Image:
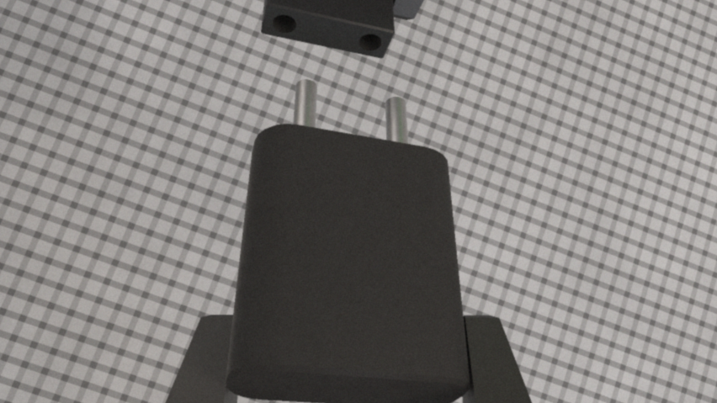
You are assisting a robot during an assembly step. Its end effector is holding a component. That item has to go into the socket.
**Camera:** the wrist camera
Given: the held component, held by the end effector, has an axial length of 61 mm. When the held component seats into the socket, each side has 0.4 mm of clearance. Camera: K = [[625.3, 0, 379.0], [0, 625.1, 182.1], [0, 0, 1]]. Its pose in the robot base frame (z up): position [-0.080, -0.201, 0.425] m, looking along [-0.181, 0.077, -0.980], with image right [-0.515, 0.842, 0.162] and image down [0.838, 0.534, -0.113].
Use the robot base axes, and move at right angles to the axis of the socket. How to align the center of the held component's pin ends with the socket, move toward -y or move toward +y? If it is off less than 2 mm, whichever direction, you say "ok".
-y
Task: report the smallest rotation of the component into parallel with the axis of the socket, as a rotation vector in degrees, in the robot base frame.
[0, 0, 0]
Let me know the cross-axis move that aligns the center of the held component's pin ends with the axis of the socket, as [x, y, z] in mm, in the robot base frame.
[1.8, -5.2, 1.8]
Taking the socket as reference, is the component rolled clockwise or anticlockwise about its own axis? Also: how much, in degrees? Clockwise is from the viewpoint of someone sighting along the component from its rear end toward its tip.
0.5° anticlockwise
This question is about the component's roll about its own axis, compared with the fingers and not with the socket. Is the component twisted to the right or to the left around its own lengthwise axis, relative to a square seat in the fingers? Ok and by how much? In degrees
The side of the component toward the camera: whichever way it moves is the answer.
14.8° right
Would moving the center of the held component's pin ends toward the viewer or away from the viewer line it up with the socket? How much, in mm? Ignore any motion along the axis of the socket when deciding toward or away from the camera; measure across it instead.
2.6 mm toward
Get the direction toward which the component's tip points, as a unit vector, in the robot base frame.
[-0.79, -0.42, -0.45]
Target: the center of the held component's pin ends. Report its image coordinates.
[351, 93]
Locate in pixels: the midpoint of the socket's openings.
[328, 33]
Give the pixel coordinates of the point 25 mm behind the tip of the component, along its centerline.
[351, 195]
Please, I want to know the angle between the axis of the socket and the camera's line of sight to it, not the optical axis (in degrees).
43.3
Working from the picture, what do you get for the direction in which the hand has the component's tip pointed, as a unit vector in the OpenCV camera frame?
[-0.02, -0.83, 0.56]
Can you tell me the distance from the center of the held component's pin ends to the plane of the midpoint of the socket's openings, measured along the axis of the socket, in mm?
14.7
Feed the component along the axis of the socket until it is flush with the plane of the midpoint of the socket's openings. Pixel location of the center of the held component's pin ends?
[351, 42]
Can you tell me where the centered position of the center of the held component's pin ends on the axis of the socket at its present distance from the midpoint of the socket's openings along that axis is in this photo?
[326, 84]
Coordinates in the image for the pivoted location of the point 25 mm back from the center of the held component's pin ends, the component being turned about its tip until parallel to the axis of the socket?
[352, 195]
